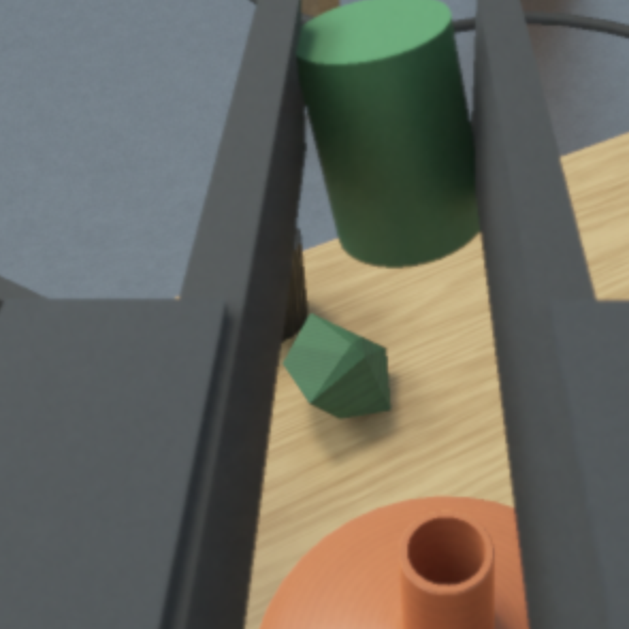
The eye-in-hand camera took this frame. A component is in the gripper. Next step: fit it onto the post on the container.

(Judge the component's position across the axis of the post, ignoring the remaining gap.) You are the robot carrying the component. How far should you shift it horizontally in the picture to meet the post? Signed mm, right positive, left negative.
+3 mm

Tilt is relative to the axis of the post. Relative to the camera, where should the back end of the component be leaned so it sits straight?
Toward the camera

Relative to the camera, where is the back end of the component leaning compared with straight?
Away from the camera

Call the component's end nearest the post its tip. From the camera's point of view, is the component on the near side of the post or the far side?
The far side.

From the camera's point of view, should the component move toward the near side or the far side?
Toward the near side.

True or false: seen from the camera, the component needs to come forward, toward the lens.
True

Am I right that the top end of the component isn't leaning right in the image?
Yes

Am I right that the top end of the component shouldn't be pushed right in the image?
No

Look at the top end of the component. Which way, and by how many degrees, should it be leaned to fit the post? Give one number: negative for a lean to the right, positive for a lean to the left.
-8.6°
